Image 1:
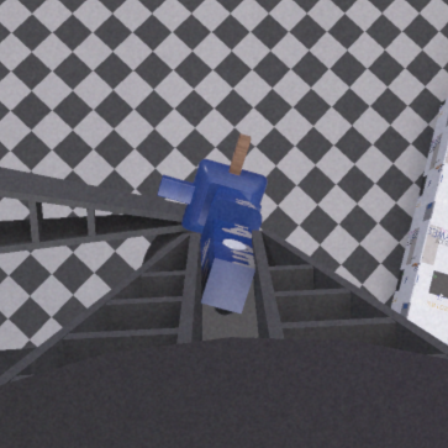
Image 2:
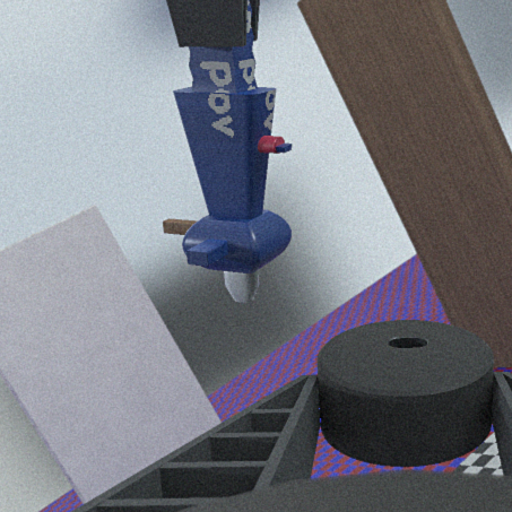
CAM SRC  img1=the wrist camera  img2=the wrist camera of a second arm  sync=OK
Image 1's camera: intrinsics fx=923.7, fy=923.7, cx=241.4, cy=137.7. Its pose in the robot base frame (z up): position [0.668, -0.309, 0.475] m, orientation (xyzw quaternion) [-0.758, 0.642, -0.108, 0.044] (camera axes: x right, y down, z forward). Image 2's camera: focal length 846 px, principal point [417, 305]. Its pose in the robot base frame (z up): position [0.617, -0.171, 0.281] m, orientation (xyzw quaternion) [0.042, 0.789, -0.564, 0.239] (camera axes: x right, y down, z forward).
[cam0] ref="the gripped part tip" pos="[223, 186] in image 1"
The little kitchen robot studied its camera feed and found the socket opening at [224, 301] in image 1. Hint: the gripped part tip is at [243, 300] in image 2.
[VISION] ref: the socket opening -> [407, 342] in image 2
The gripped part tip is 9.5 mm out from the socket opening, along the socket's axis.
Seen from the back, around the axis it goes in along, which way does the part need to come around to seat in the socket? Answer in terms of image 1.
Counterclockwise
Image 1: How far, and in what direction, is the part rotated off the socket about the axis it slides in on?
19 degrees clockwise
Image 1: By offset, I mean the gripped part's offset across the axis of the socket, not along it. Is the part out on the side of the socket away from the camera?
No
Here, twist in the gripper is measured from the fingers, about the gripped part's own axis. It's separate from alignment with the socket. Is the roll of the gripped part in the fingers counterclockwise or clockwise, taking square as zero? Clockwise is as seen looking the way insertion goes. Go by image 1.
clockwise
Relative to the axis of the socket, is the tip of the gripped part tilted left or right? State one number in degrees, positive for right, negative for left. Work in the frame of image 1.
0
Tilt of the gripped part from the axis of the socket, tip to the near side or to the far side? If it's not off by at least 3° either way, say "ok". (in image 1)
ok
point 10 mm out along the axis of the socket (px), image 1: [225, 316]
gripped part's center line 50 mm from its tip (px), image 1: [226, 259]
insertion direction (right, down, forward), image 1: [-0.03, -0.23, 0.97]
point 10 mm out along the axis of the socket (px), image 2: [407, 297]
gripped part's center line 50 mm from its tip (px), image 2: [221, 48]
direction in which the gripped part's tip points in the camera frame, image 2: [0.01, 0.93, 0.37]
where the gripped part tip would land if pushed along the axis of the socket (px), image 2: [247, 342]
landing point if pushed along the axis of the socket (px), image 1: [223, 175]
